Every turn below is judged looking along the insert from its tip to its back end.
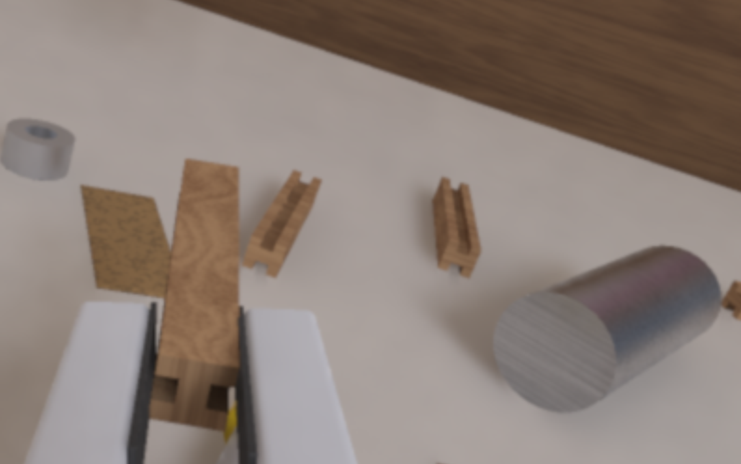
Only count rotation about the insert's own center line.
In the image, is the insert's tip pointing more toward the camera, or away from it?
away
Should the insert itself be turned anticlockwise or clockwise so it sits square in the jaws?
clockwise
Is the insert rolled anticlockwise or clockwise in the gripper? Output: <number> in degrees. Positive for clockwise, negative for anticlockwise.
-8
